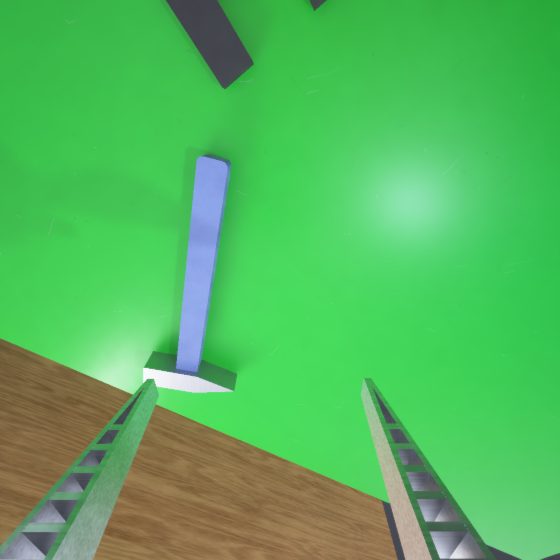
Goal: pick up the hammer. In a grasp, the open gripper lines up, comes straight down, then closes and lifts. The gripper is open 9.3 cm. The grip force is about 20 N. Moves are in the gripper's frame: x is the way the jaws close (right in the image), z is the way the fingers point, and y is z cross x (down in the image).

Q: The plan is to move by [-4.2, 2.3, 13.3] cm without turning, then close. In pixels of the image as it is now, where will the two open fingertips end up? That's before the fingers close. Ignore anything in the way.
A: [172, 285] and [275, 285]

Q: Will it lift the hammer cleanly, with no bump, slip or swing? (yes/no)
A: no

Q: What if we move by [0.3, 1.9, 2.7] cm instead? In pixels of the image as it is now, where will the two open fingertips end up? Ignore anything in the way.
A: [188, 371] and [351, 371]

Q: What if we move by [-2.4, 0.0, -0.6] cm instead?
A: [96, 398] and [310, 397]
